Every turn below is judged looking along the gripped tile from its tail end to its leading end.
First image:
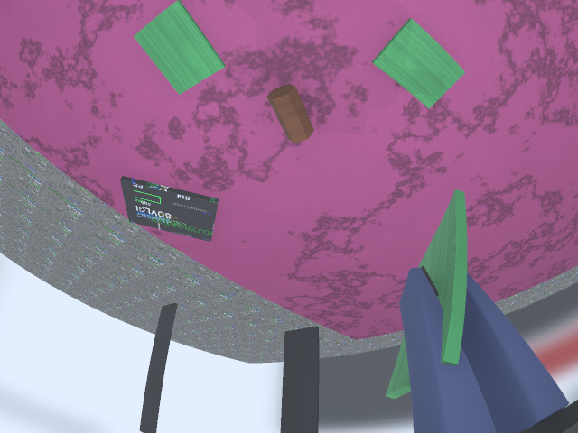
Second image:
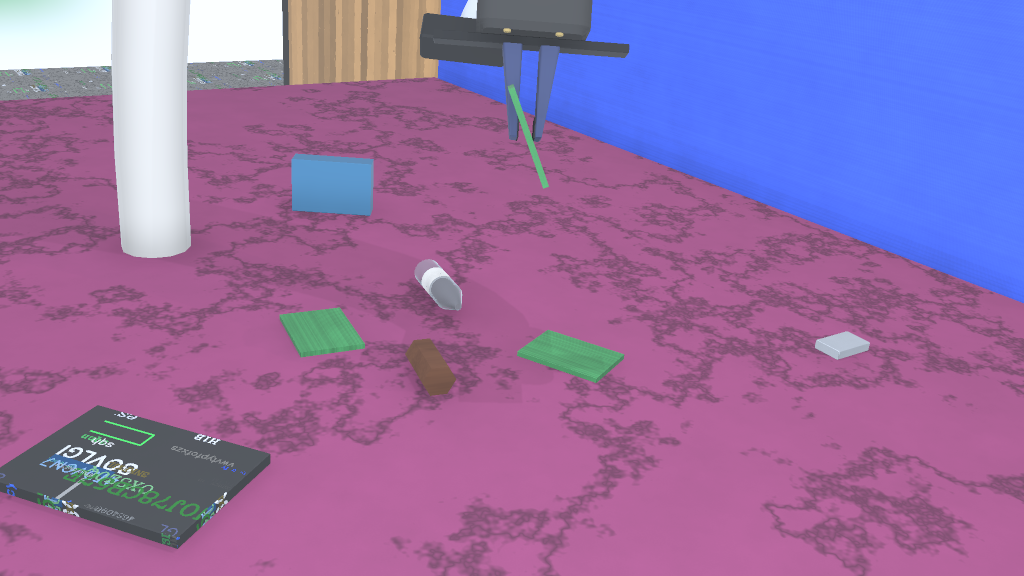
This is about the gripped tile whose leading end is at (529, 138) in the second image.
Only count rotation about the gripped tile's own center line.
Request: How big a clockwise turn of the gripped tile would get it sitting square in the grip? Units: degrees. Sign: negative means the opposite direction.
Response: -24
